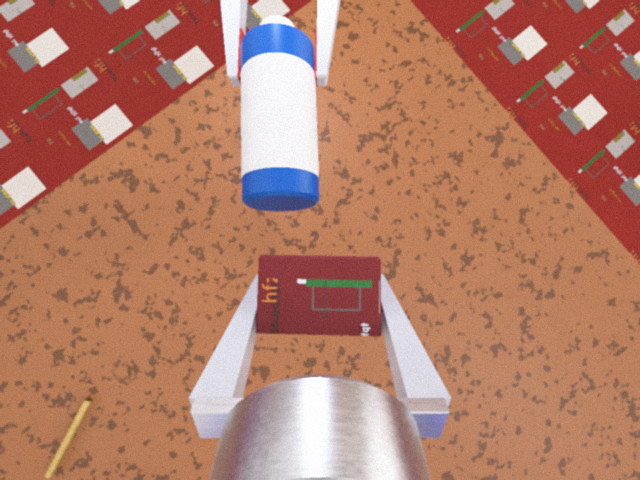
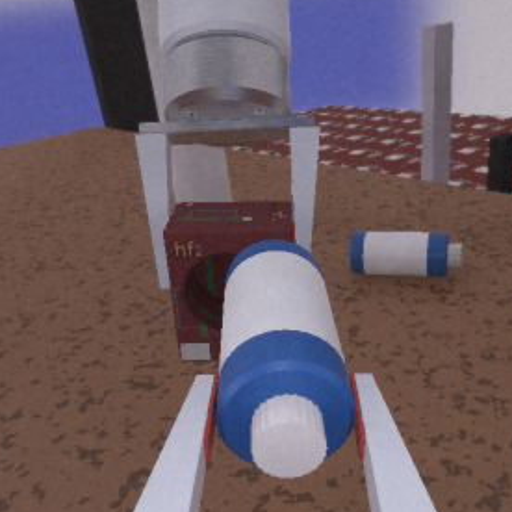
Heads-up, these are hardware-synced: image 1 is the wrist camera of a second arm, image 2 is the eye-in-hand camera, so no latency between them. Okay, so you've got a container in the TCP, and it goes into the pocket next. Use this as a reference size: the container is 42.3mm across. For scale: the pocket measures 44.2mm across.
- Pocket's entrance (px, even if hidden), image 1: (324, 259)
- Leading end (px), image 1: (281, 204)
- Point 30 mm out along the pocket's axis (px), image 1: (325, 211)
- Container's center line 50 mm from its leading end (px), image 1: (279, 118)
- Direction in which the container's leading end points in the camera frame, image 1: [0.04, 0.99, -0.11]
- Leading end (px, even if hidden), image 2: (274, 282)
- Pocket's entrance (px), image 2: (228, 296)
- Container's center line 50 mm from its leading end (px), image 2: (279, 344)
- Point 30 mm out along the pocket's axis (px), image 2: (222, 328)
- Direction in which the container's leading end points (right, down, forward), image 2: [-0.07, -0.50, 0.87]
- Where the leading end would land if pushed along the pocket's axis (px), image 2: (275, 255)
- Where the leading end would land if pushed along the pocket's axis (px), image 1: (279, 256)

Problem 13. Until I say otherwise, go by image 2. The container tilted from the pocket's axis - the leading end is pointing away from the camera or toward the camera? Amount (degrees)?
Away, 1°

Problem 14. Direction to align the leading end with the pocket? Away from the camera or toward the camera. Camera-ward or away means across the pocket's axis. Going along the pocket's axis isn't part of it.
Away

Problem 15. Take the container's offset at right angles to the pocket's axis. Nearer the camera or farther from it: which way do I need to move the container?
Farther from it.

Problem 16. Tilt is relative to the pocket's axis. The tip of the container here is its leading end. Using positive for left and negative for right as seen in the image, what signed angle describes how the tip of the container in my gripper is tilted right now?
3°

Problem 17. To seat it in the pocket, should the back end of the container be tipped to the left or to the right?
left

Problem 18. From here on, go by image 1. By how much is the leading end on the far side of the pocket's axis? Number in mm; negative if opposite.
-20.0

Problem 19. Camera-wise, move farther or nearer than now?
Farther
